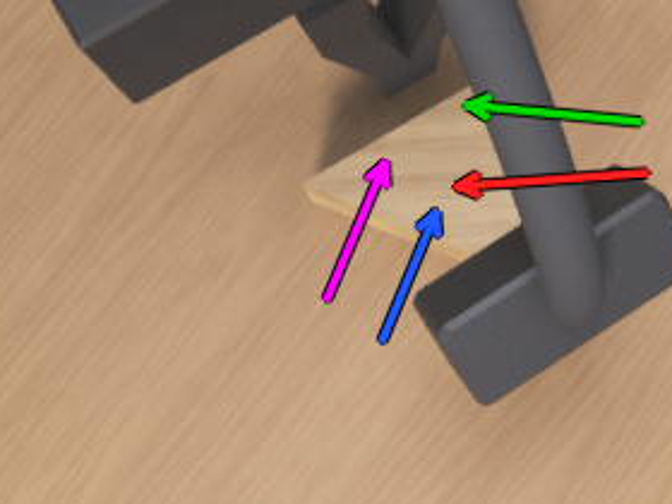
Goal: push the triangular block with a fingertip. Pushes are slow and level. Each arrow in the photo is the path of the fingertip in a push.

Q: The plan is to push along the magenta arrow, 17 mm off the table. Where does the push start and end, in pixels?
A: From (327, 298) to (384, 163)

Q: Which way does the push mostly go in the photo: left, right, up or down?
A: up

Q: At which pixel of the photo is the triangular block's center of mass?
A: (446, 182)

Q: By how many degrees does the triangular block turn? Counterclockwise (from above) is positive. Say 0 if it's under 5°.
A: -39
